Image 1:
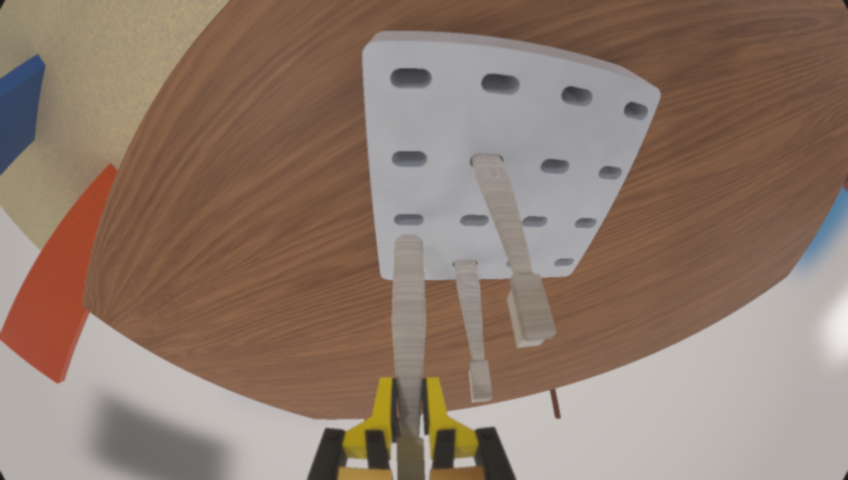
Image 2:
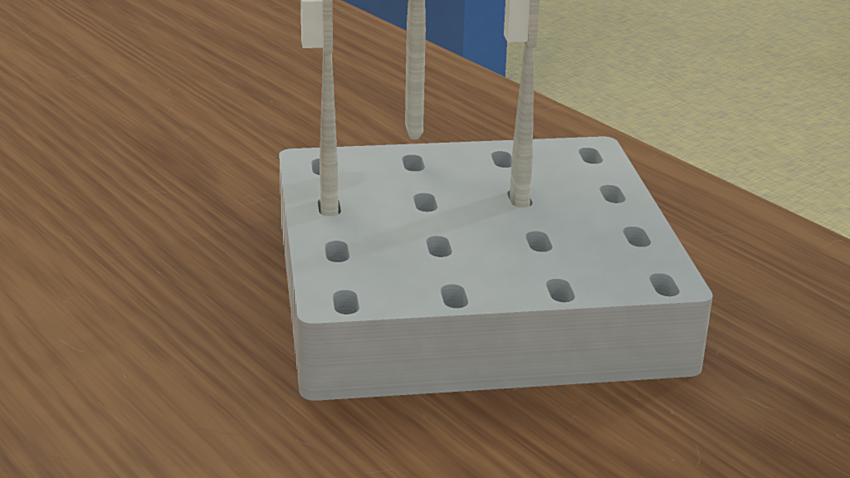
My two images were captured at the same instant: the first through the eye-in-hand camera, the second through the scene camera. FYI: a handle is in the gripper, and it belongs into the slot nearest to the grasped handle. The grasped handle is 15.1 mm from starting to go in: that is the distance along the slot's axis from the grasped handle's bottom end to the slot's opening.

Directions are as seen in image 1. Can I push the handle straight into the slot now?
Yes. It's lined up and straight, so guide it straight in.
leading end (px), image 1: (408, 237)
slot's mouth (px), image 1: (408, 219)
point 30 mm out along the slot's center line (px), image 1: (408, 256)
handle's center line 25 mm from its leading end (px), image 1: (408, 270)
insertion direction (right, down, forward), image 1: [-0.03, -0.73, 0.68]
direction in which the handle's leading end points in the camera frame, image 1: [-0.03, -0.73, 0.68]
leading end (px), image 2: (413, 135)
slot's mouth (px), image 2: (413, 162)
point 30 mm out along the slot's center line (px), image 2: (414, 107)
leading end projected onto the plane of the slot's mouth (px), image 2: (413, 162)
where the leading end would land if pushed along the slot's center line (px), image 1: (408, 219)
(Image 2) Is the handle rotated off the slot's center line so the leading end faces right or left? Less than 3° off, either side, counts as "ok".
ok
